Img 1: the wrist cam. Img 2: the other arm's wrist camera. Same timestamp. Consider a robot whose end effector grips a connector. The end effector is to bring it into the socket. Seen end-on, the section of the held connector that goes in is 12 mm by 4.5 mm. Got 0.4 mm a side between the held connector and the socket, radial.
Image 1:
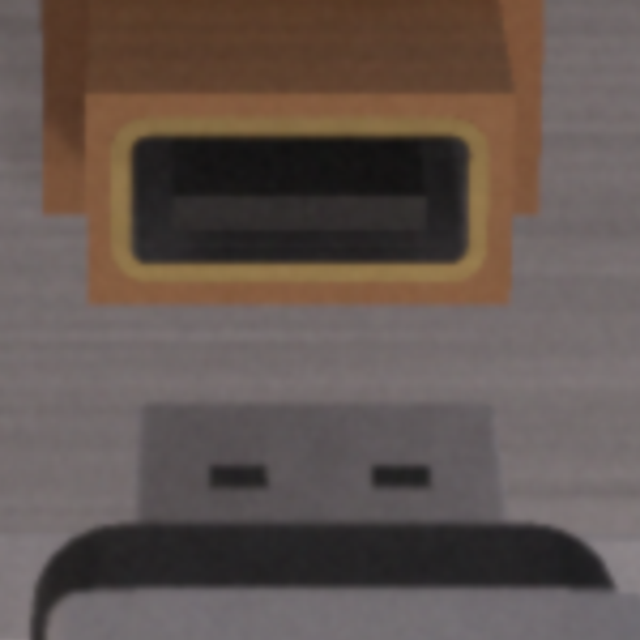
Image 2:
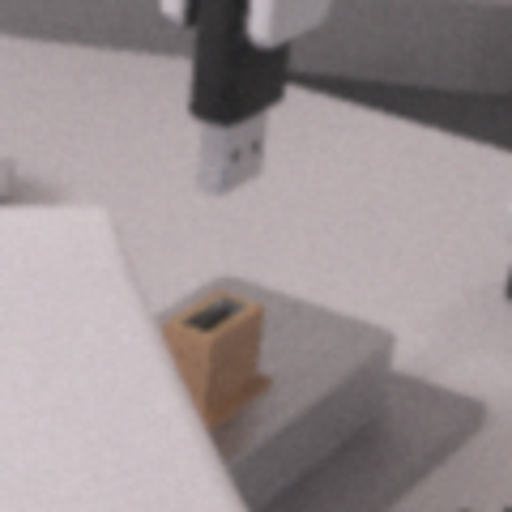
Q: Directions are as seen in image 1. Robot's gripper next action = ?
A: It's lined up and straight, so push it straight in.
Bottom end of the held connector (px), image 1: [314, 462]
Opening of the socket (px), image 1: [299, 199]
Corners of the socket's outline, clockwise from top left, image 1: [129, 134], [470, 134], [468, 264], [129, 264]
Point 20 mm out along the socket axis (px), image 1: [312, 432]
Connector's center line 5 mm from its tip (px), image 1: [318, 530]
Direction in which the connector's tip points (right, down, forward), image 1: [0.00, -0.30, 0.95]
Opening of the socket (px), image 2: [214, 314]
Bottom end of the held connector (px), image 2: [228, 182]
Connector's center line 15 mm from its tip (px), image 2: [238, 88]
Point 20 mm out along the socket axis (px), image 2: [227, 196]
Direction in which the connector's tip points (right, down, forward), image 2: [-0.03, 0.90, 0.43]
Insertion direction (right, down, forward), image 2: [-0.03, 0.90, 0.43]
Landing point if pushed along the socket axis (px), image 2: [214, 314]
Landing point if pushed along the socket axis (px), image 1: [299, 199]
